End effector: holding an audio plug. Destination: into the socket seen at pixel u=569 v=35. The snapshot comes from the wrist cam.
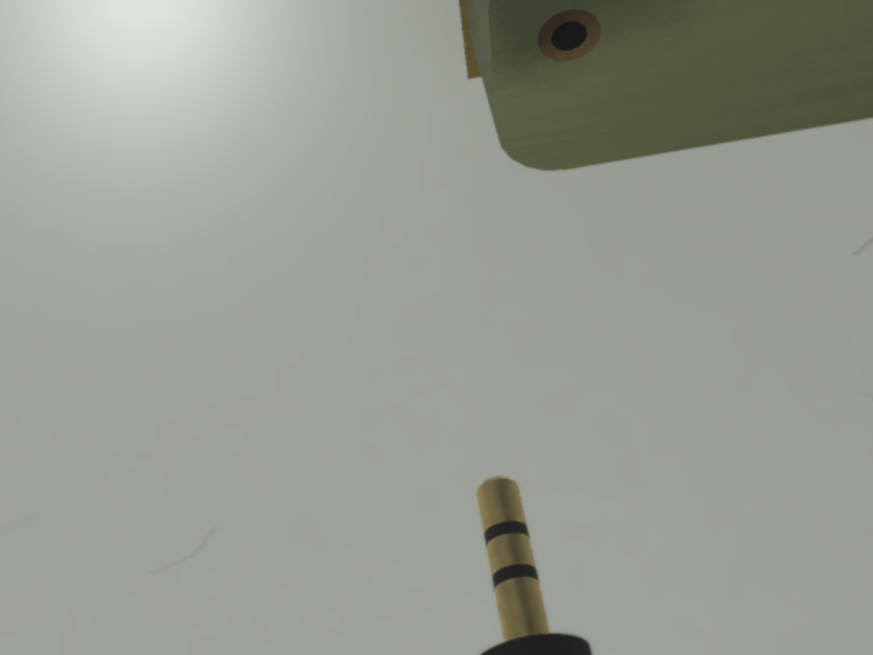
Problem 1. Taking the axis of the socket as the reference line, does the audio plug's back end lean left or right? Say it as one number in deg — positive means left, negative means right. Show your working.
Tip at [496, 483]
10 mm back along its center line: [520, 604]
If it were straight, that would be at [520, 604]
The difference has a component of 0.0 px left
At about 13.14 px/mm, that's 0.0 / 13.14 = 0.0 mm
Its back end leans asin(0.0 / 10) = 0° that way
Final answer: 0
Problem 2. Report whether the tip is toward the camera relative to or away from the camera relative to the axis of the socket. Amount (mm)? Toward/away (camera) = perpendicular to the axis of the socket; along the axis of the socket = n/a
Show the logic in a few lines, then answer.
Tip at [496, 483], socket at [569, 35]
Gap along the axis ≈ 41.4 mm
Pushed straight in, it lands at [427, 143]
Its miss has a component of 63.4 px away from the camera
Scale that way ≈ 6.98 px/mm
Offset = 63.4 / 6.98 = 9.1 mm
Final answer: 9.1 mm away
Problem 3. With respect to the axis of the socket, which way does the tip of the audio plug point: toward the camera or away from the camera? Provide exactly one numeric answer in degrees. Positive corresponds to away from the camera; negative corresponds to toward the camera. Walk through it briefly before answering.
Tip at [496, 483]
10 mm back along its center line: [520, 604]
If it were straight, that would be at [520, 604]
The difference has a component of 0.0 px toward the camera
At about 5.54 px/mm, that's 0.0 / 5.54 = 0.0 mm
Its back end leans asin(0.0 / 10) = 0° that way
Final answer: 0
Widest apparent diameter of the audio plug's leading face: 29 px
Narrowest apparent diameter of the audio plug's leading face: 14 px
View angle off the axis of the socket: 40 deg
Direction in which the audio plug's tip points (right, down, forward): [-0.12, -0.69, 0.71]
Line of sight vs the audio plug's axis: 62 deg
